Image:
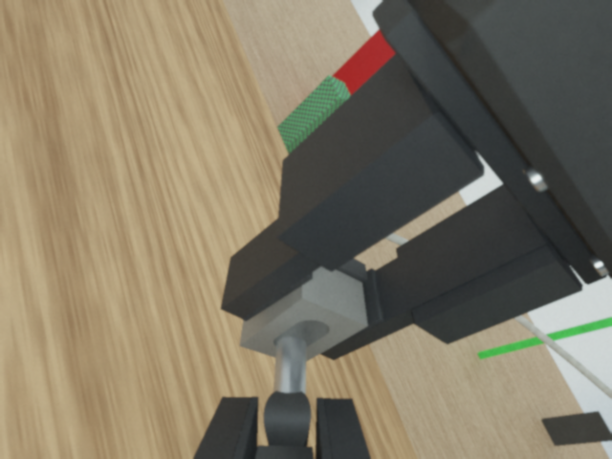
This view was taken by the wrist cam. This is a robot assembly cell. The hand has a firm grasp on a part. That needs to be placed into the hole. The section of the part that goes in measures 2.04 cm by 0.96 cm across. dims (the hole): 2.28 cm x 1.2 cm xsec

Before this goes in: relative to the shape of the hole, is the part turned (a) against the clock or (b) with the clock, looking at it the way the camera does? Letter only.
a

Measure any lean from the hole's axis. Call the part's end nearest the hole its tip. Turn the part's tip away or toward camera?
away

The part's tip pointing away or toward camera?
toward

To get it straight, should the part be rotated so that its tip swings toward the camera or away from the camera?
Away from the camera

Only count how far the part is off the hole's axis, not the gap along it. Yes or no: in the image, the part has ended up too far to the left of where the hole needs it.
Yes

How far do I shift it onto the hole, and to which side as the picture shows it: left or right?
2.8 mm to the right

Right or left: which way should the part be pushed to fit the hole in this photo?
It should be pushed to the right.

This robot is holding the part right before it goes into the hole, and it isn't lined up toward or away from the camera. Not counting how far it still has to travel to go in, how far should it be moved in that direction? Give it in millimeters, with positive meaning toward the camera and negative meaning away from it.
+5.0 mm

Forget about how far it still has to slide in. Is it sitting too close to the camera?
No
